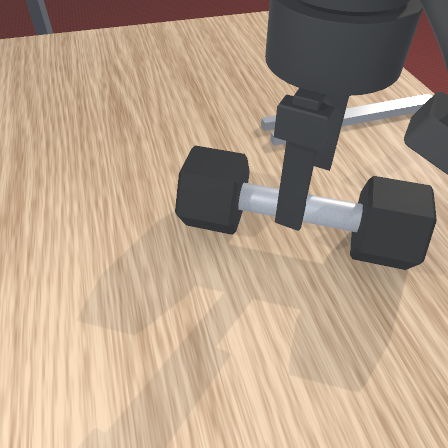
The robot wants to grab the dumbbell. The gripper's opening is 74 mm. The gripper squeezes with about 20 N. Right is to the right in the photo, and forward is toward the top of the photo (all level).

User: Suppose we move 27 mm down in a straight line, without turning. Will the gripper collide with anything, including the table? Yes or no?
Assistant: No
